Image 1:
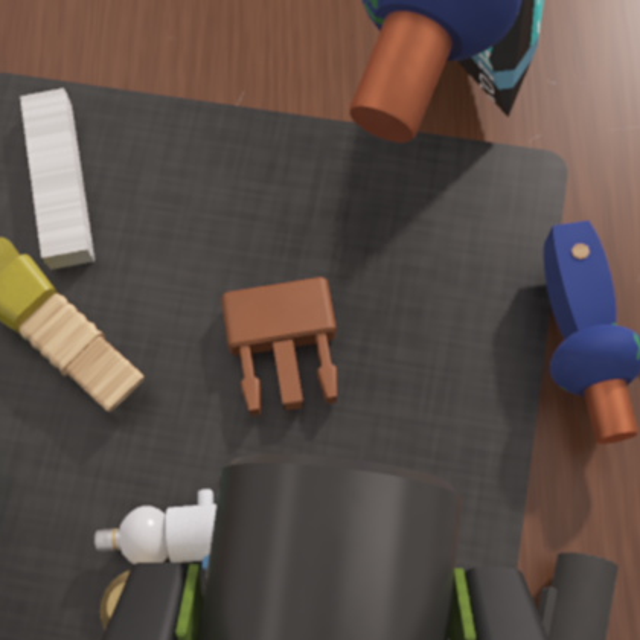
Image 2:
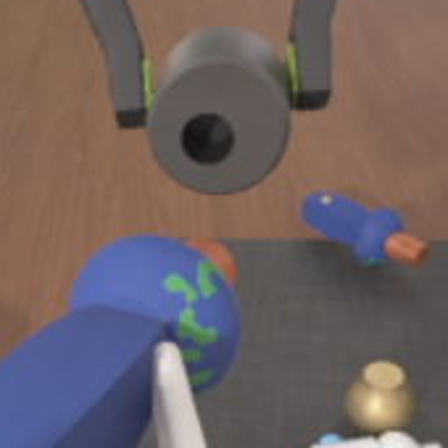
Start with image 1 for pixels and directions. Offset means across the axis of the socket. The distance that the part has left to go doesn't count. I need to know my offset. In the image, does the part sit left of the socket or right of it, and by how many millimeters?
Left of it, 2.9 mm

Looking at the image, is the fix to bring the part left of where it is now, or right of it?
The fix is to bring it right.

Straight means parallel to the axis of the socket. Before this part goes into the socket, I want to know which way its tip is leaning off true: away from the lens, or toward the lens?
Away from the lens

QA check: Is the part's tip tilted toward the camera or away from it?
The tip is tilted 10° away from the camera.

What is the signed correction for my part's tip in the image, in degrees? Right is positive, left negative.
16°

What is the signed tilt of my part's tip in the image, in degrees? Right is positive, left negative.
-16°

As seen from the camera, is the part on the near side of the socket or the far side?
far

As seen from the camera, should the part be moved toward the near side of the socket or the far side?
near
